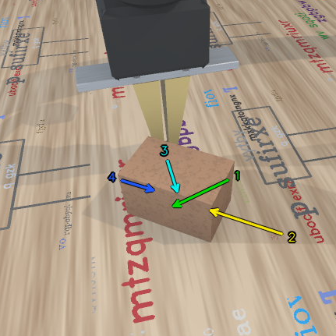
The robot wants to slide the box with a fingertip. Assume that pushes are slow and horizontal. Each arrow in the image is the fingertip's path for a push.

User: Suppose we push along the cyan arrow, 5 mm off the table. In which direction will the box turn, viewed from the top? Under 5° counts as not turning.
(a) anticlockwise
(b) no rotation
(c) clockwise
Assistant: a
